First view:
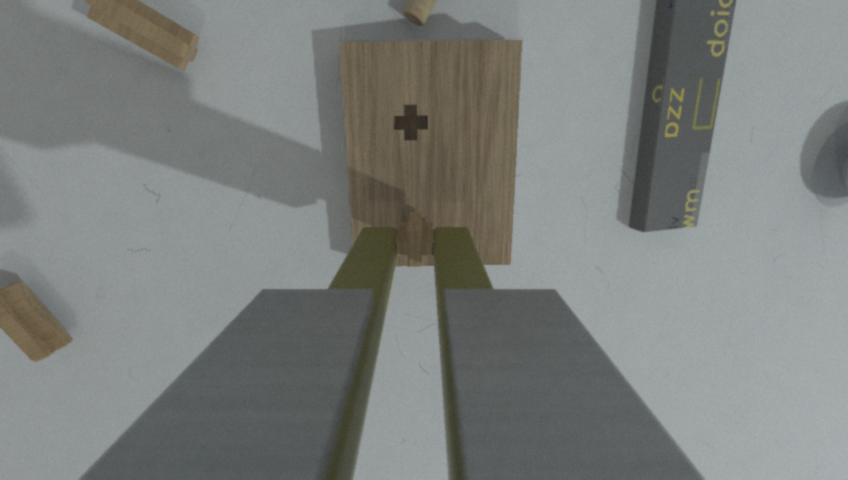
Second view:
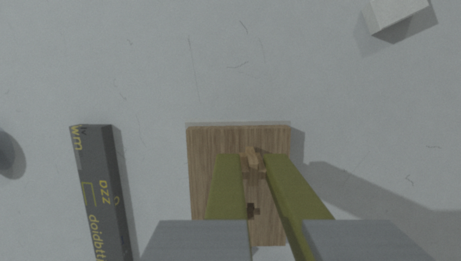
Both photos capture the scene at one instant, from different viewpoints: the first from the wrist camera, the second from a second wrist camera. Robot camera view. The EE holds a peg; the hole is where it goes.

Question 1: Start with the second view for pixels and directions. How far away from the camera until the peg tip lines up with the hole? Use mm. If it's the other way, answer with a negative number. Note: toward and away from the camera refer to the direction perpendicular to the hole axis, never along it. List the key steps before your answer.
Tip at [249, 156], hole at [250, 211]
Gap along the axis ≈ 1.7 mm
Pushed straight in, it lands at [248, 155]
Its miss has a component of 55.9 px toward the camera
Scale that way ≈ 1.36 px/mm
Offset = 55.9 / 1.36 = 41.1 mm
=> 41.1
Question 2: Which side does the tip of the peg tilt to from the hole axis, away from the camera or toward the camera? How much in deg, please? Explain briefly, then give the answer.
Tip at [249, 156]
20 mm back along its center line: [252, 168]
If it were straight, that would be at [252, 168]
The difference has a component of 0.0 px away from the camera
At about 1.69 px/mm, that's 0.0 / 1.69 = 0.0 mm
Its tail end leans asin(0.0 / 20) = 0° that way
=> 0°
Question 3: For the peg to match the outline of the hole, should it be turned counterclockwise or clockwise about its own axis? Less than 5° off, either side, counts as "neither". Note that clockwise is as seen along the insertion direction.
neither
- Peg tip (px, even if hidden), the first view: [416, 227]
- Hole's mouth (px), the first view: [410, 122]
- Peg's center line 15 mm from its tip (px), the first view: [415, 237]
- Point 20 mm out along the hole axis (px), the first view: [408, 122]
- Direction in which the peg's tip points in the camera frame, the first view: [0.00, -0.29, 0.96]
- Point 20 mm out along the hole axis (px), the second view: [253, 231]
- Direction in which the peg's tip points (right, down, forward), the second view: [0.00, -0.22, 0.97]
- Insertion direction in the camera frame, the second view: [0.00, -0.22, 0.97]
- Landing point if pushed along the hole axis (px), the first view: [416, 226]
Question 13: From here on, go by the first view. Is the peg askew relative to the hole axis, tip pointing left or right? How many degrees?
0°
